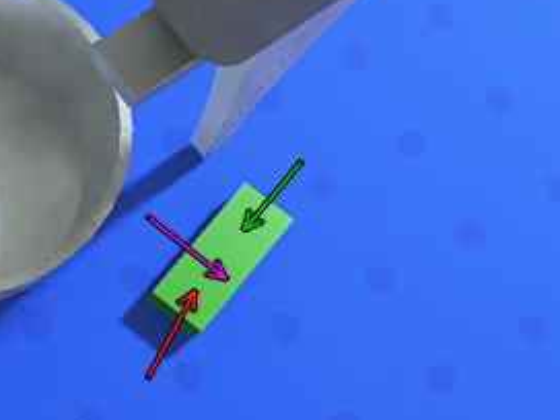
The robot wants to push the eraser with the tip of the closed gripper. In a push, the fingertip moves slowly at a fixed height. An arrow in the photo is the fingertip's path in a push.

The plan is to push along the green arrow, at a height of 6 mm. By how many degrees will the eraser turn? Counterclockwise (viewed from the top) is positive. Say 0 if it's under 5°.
0
